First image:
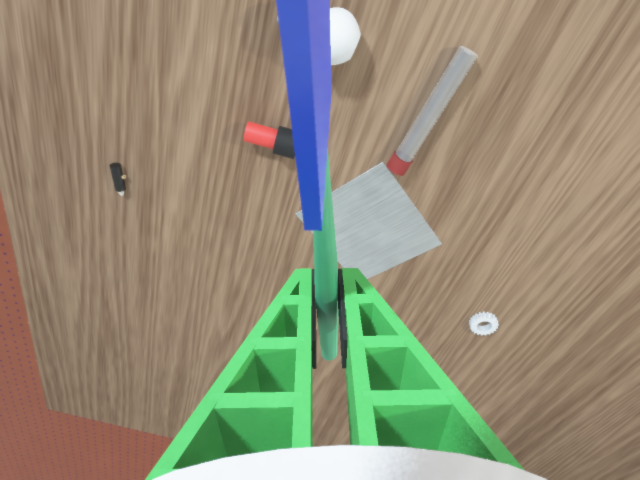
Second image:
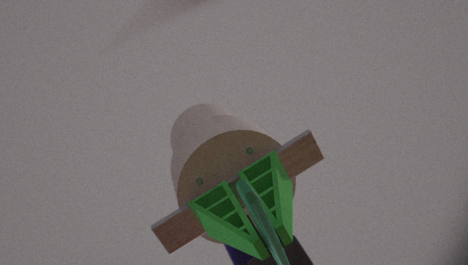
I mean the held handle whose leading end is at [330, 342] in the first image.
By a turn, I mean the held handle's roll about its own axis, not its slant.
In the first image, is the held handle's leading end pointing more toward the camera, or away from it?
away
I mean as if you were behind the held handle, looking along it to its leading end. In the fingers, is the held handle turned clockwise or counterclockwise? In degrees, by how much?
clockwise, 4.3°
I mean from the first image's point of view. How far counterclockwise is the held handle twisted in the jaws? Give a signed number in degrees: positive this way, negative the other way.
-4.3
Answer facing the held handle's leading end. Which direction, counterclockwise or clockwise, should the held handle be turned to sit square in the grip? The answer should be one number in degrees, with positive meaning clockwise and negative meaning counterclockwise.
4.3
